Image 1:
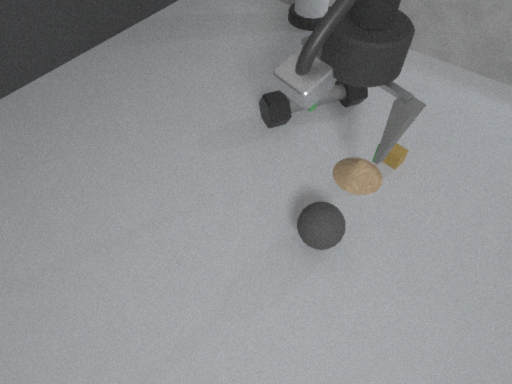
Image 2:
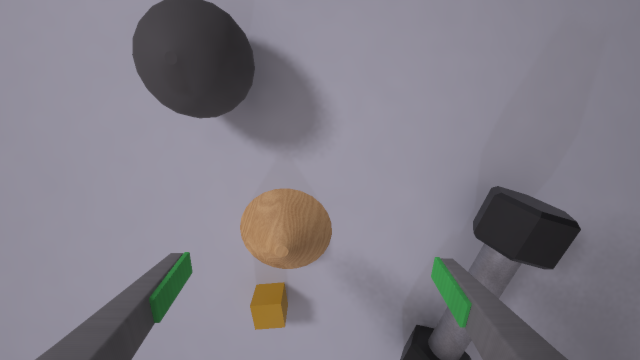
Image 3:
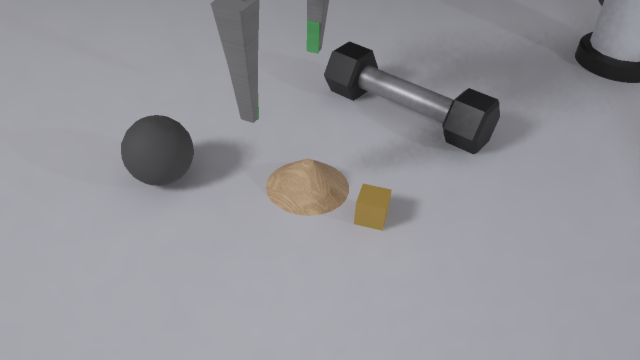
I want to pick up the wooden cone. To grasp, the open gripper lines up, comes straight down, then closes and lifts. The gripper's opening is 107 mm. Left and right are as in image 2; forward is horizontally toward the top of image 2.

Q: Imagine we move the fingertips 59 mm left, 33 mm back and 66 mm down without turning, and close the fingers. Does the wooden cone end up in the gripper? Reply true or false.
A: false
